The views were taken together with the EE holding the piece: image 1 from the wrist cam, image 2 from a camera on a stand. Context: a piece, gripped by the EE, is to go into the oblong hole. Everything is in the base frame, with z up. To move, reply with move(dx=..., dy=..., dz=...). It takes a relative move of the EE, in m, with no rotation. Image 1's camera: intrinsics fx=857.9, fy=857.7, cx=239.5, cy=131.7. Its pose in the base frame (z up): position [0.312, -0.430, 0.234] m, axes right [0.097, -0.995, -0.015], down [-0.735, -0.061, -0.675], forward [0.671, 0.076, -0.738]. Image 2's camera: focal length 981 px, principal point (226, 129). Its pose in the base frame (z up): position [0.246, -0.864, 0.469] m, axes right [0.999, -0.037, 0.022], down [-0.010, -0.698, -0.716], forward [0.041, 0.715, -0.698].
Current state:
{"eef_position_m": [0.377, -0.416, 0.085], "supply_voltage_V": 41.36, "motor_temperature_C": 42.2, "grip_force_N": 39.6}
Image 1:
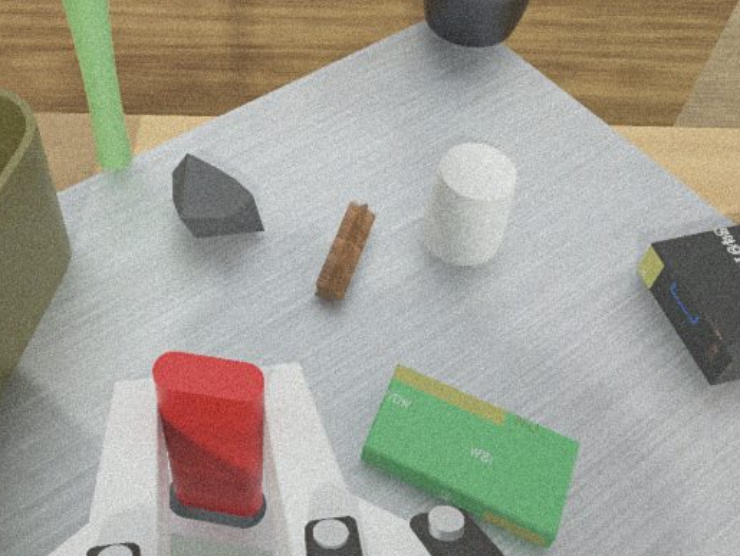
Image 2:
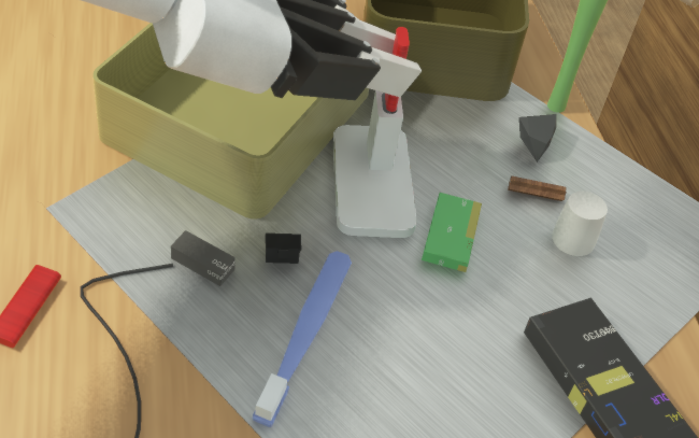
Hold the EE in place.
move(dx=0.000, dy=0.000, dz=0.000)
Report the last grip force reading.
39.6 N
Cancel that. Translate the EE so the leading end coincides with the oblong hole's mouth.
move(dx=-0.001, dy=0.000, dz=-0.001)
